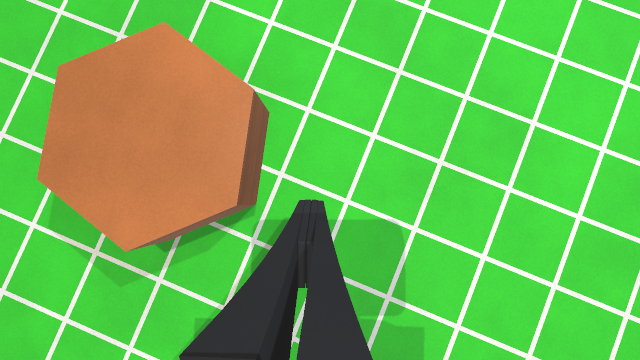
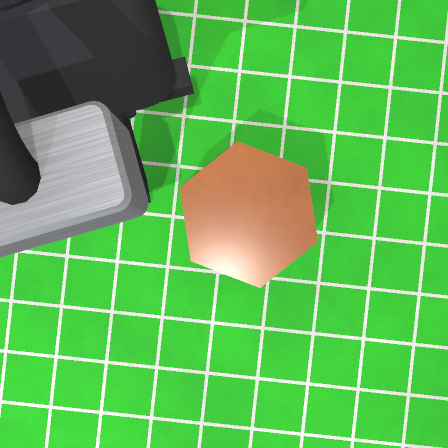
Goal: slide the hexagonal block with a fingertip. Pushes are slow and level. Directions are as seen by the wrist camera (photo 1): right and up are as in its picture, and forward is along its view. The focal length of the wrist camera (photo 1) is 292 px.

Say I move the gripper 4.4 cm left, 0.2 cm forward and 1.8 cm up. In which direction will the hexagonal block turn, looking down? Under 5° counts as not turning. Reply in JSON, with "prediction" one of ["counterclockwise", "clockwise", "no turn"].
{"prediction": "clockwise"}

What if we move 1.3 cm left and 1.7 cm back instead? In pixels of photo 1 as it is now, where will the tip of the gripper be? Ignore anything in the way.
(272, 225)

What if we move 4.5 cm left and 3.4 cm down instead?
(201, 302)

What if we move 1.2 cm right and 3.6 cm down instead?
(340, 308)
